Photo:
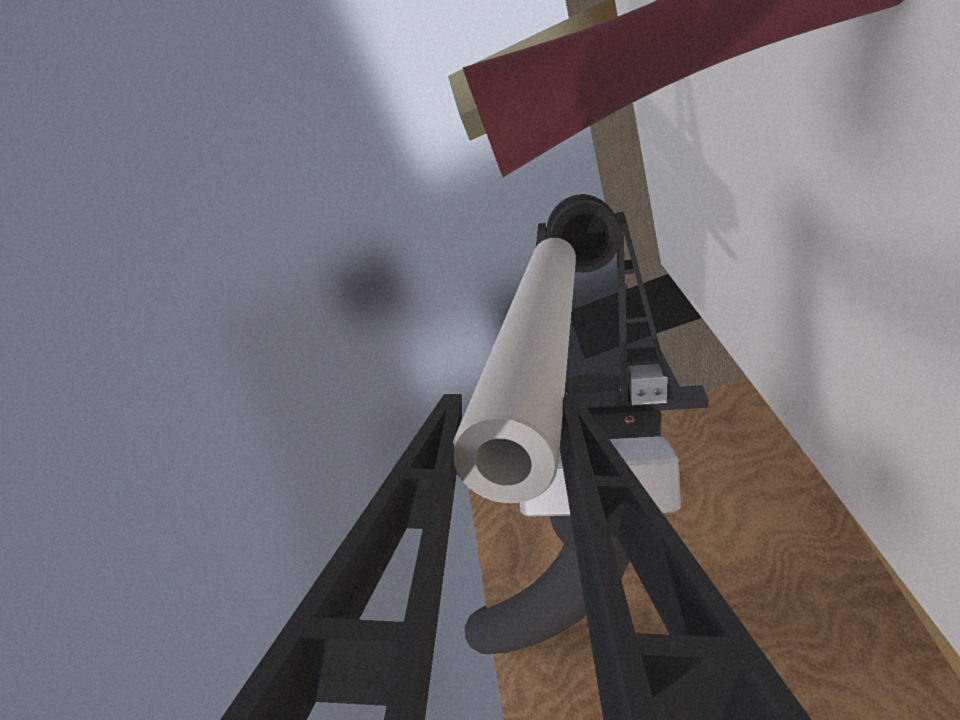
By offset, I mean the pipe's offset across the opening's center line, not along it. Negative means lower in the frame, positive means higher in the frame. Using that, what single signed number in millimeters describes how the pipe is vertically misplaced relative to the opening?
-8.0 mm

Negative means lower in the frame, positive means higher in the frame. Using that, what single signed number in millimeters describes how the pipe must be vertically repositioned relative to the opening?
+8.0 mm

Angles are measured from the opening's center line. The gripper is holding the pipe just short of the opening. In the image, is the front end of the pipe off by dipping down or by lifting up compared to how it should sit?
up

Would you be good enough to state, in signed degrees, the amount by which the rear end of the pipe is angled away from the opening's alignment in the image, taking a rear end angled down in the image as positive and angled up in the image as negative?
+3°

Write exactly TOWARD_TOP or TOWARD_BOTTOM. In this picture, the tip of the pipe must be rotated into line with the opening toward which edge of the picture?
TOWARD_BOTTOM

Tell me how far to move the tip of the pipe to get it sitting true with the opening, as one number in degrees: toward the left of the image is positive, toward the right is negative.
4°

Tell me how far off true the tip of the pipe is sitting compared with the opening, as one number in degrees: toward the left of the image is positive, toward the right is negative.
-4°

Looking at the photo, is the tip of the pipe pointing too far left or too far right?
It's pointing too far right.

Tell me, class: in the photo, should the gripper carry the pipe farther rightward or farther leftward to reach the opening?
It should carry it farther rightward.
